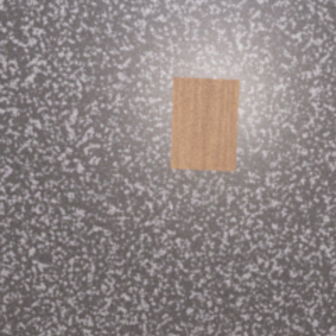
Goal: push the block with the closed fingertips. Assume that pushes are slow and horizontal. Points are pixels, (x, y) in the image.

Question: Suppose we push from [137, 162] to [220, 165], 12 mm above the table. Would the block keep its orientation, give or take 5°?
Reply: No.
